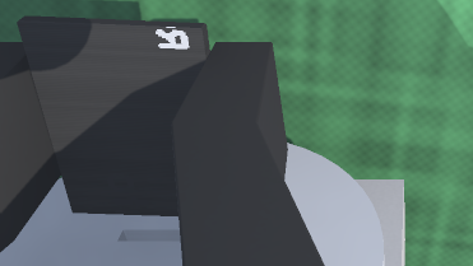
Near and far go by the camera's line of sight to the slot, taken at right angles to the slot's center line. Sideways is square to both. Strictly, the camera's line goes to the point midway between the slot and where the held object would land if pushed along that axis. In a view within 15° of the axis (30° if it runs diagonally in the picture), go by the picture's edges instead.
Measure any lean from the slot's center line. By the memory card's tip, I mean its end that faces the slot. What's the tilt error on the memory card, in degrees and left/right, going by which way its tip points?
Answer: 4° left

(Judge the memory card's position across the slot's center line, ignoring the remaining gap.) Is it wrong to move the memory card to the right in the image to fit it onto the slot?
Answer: No

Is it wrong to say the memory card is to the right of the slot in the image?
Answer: Yes

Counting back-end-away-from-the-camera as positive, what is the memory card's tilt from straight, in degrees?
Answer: 2 degrees

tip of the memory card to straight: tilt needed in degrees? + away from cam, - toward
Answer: +2°

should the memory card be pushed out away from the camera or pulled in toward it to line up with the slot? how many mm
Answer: pulled in toward the camera, 4.9 mm

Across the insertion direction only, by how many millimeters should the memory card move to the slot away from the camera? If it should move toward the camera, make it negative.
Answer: -4.9 mm
